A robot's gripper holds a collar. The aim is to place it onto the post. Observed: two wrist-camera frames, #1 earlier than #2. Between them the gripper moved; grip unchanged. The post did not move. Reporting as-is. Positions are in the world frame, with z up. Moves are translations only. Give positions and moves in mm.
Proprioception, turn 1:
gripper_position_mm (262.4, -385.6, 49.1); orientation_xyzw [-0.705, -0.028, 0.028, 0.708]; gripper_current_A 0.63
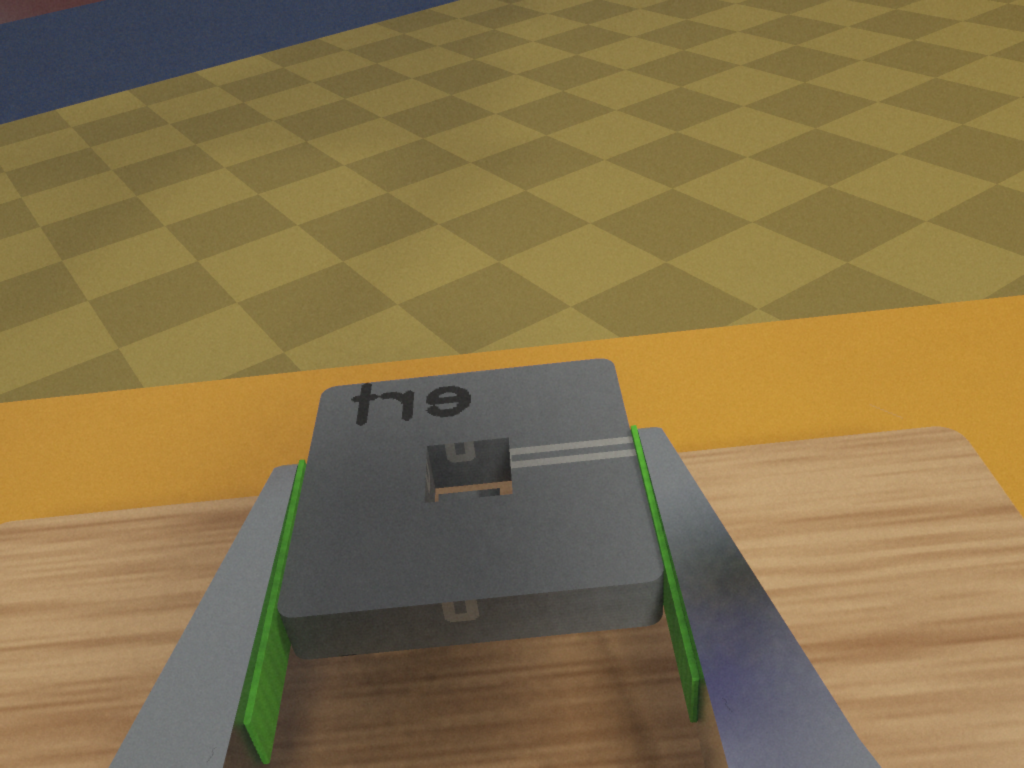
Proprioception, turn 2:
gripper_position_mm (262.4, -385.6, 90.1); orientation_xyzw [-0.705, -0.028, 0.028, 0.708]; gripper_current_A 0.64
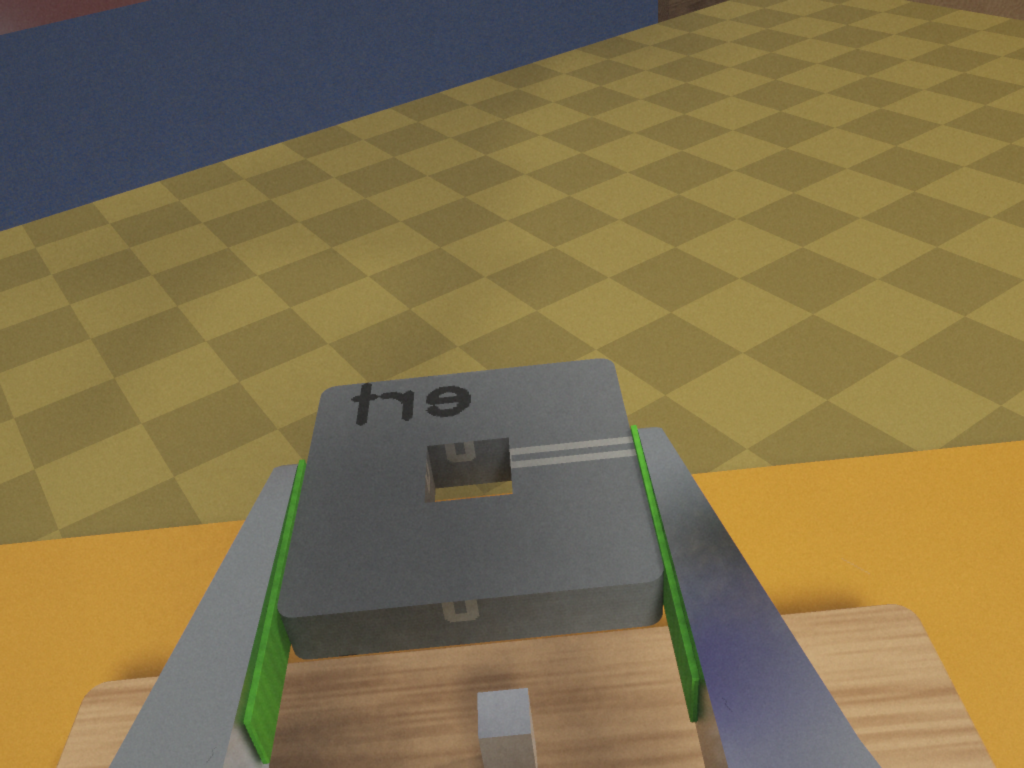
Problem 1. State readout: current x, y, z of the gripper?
(262.4, -385.6, 90.1)
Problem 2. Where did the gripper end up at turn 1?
(262.4, -385.6, 49.1)
